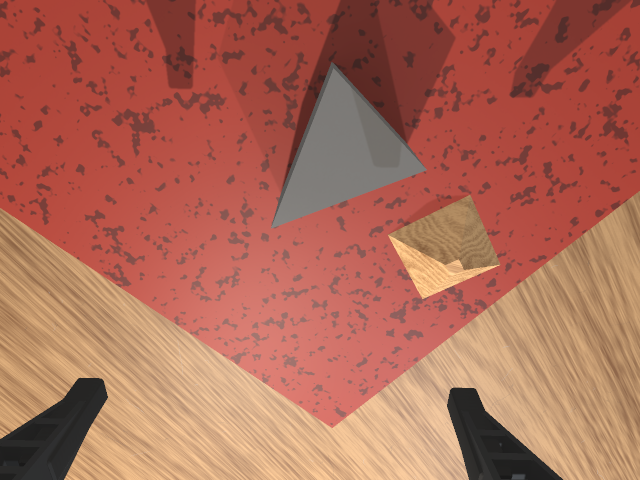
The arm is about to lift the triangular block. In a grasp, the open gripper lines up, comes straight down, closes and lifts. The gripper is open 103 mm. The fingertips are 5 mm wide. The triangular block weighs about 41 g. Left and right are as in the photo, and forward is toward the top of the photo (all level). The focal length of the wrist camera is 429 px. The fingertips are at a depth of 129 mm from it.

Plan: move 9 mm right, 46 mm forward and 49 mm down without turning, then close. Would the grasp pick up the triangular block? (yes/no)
yes

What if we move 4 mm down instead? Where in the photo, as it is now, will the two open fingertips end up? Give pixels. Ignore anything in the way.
(111, 379) and (445, 388)

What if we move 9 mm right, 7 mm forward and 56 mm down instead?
(186, 274) and (435, 280)

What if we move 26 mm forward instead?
(86, 317) and (459, 327)
